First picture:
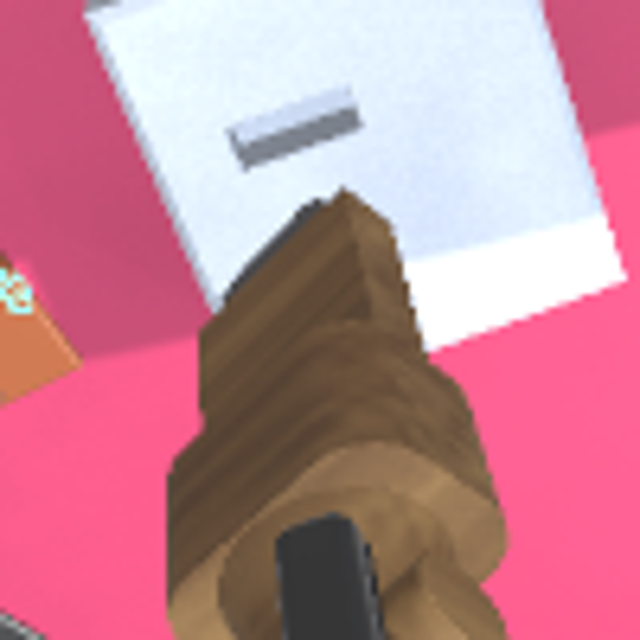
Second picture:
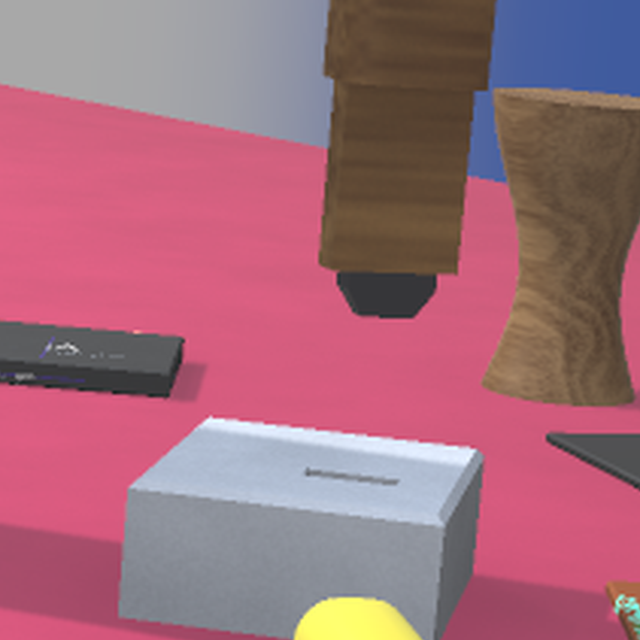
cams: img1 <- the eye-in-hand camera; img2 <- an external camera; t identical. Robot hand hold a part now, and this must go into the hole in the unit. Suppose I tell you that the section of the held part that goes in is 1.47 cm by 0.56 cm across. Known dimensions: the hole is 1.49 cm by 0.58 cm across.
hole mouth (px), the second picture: (351, 476)
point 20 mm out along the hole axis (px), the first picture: (308, 207)
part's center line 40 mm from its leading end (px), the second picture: (407, 62)
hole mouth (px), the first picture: (294, 129)
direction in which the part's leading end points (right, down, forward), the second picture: [-0.08, 0.98, 0.20]
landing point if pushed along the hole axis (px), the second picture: (368, 478)
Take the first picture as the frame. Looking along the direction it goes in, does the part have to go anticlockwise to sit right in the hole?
No
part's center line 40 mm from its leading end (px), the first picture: (322, 475)
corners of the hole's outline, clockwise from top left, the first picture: (225, 129), (347, 86), (362, 129), (242, 171)
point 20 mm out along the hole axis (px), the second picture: (362, 353)
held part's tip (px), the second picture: (383, 316)
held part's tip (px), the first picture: (287, 242)
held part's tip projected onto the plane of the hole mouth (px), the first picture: (271, 135)
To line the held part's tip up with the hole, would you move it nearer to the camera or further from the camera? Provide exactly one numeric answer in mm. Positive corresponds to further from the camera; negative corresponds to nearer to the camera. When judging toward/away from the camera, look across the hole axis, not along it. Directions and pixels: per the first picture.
-0.3
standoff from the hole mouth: 26.4 mm
